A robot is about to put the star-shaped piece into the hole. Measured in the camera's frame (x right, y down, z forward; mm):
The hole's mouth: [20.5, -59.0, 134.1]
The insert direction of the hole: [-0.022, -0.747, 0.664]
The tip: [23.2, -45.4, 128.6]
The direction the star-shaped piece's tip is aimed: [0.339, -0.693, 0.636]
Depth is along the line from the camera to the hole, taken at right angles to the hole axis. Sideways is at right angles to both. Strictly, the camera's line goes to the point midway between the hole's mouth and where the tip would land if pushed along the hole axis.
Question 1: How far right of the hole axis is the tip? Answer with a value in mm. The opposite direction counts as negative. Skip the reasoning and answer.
0
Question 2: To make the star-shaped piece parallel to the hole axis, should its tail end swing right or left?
right
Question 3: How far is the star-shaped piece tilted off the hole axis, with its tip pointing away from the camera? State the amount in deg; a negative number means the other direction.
8.8
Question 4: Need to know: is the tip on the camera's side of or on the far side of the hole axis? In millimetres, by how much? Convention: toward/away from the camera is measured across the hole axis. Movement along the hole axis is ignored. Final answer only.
far side, 5 mm
